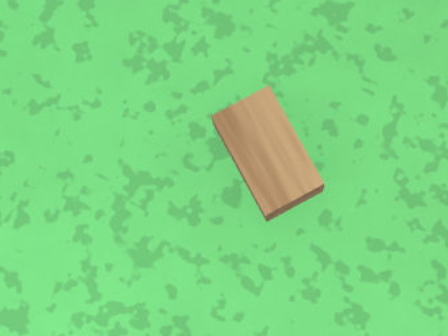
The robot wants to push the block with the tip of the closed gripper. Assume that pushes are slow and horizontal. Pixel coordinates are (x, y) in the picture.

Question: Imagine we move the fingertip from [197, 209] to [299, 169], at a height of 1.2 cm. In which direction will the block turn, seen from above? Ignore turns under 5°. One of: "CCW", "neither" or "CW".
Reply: CCW
